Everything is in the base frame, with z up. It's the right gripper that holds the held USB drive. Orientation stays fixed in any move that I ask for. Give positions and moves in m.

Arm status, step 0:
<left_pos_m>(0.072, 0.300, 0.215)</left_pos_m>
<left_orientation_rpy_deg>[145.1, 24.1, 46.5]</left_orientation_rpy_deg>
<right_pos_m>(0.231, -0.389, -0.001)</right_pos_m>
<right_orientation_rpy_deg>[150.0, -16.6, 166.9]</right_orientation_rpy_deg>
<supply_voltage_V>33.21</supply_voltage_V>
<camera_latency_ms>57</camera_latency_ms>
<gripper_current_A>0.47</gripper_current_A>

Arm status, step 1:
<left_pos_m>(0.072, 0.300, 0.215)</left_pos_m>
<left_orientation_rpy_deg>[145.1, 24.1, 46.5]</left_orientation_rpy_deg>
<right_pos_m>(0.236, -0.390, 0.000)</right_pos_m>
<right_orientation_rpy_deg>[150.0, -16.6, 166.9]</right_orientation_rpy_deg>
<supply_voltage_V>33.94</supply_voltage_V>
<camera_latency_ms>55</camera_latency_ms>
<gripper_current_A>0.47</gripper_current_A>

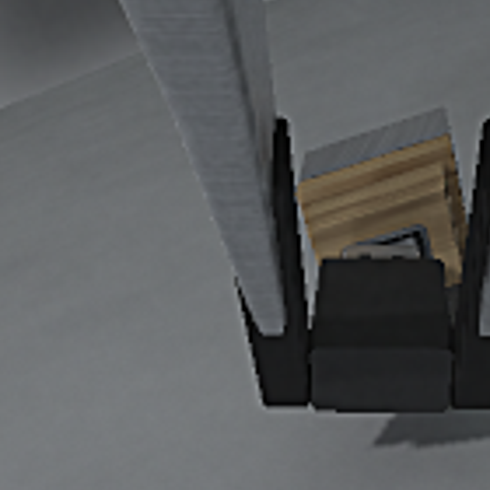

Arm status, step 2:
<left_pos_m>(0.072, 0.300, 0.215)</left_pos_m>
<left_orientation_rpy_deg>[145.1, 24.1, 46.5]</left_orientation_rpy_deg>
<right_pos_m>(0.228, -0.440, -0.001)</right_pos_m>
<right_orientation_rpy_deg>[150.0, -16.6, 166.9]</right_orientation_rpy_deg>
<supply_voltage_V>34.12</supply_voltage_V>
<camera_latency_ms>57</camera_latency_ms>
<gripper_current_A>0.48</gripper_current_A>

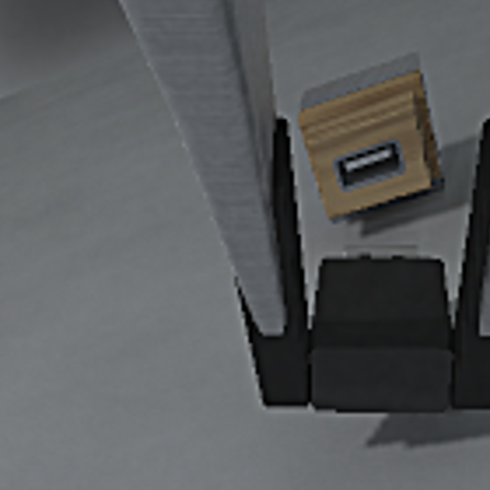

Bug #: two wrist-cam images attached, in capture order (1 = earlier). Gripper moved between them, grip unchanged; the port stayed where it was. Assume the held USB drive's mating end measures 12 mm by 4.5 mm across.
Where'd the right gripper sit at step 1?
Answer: (0.236, -0.390, 0.000)

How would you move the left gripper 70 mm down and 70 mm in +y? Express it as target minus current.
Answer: (0.000, 0.070, -0.070)

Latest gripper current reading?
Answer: 0.48 A
